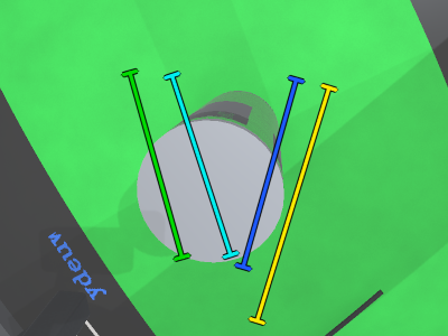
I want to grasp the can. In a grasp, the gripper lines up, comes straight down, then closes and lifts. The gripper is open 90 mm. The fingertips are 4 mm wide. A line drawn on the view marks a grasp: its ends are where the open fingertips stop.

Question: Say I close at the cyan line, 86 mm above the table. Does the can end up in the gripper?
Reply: Yes.
